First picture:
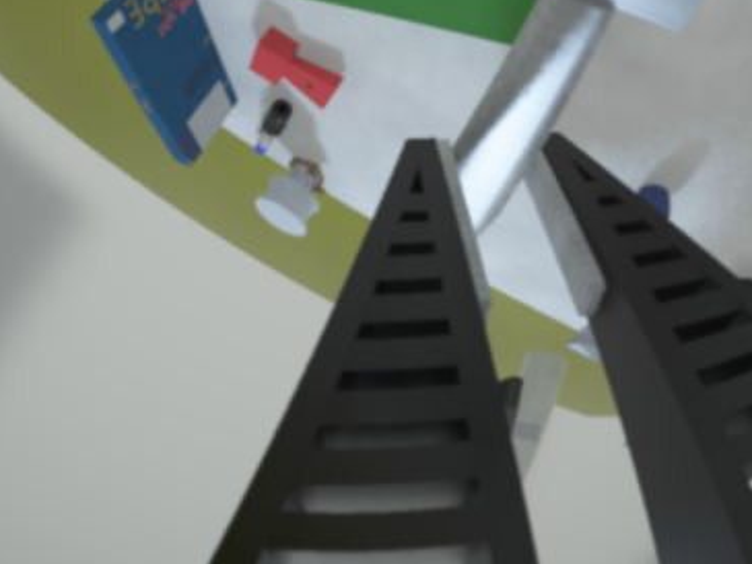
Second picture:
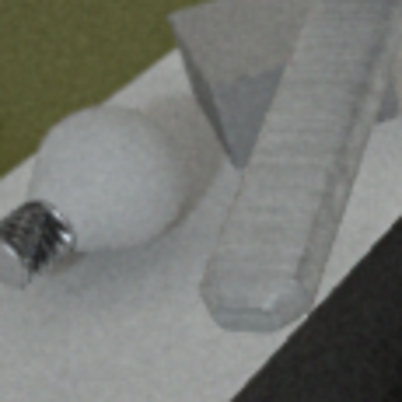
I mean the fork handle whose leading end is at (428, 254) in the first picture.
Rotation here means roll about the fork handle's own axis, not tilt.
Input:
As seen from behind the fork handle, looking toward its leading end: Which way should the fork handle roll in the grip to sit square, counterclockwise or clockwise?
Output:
counterclockwise
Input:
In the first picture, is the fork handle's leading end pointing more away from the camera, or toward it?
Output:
away
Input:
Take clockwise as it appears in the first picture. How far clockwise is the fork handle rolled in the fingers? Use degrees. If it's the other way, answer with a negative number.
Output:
24
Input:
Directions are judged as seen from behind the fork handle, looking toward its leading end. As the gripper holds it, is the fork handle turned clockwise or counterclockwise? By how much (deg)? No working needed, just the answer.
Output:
clockwise, 24°
